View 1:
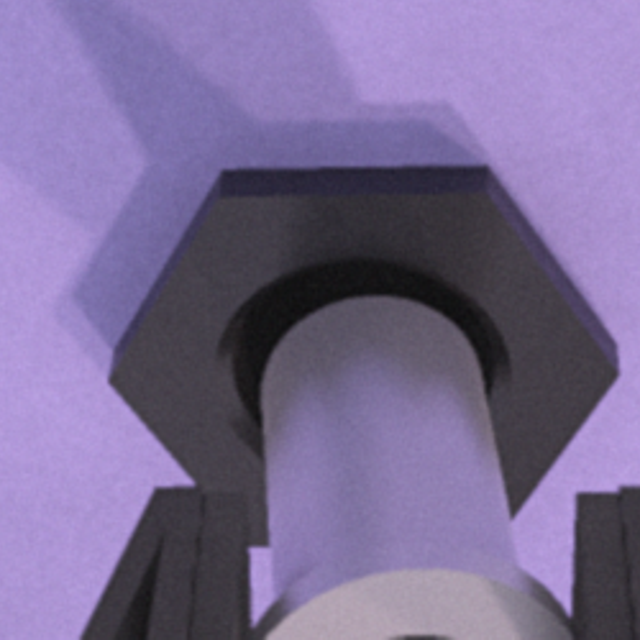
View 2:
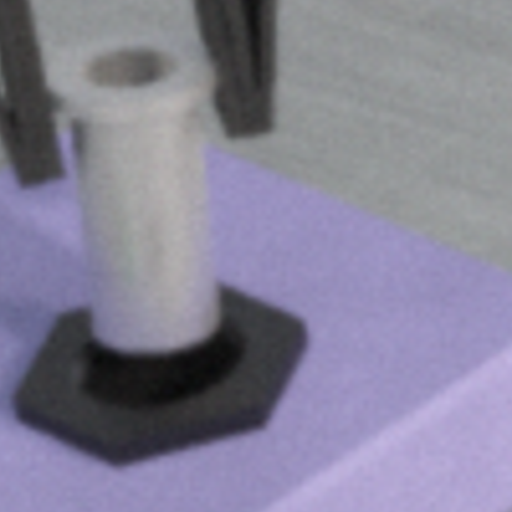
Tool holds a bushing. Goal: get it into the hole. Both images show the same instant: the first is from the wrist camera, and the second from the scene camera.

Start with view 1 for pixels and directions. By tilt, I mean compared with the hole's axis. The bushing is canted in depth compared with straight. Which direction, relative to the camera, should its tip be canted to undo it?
Toward the camera

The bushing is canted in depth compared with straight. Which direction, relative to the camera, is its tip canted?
Away from the camera

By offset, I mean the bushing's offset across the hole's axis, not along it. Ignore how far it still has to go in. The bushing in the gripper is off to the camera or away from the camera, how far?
To the camera, 2 mm.

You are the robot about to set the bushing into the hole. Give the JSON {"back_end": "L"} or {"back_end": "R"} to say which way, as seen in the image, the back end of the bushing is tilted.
{"back_end": "R"}
